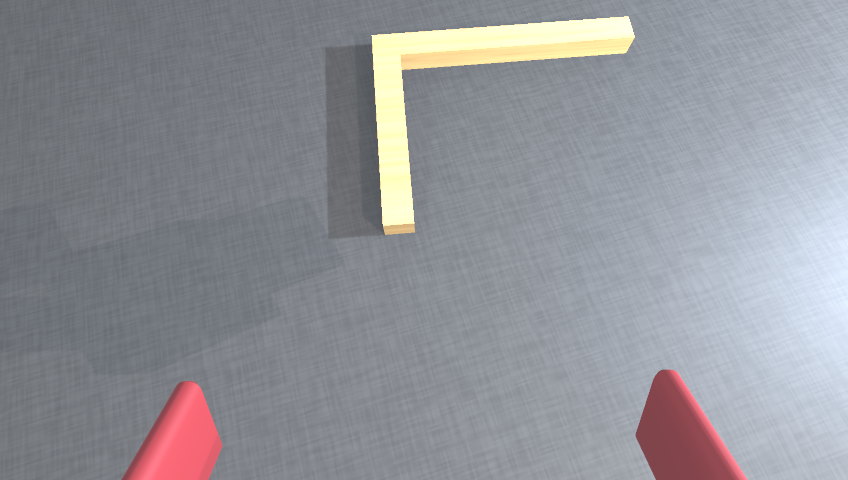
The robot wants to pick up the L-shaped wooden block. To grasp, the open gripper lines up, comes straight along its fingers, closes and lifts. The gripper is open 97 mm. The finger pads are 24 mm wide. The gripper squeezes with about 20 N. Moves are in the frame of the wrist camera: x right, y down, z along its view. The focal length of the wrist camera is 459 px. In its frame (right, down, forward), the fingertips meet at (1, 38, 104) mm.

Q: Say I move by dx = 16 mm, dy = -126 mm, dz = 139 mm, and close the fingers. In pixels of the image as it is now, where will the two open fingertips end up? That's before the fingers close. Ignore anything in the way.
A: (364, 76) and (548, 71)

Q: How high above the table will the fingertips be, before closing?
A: 15 mm

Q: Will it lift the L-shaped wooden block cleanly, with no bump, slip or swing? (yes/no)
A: yes

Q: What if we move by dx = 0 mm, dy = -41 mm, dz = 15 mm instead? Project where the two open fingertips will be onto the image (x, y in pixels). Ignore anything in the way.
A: (240, 232) and (614, 223)

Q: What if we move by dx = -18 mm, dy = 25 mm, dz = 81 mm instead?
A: (262, 398) and (502, 393)

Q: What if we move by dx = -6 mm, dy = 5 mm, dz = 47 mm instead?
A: (262, 373) and (556, 366)
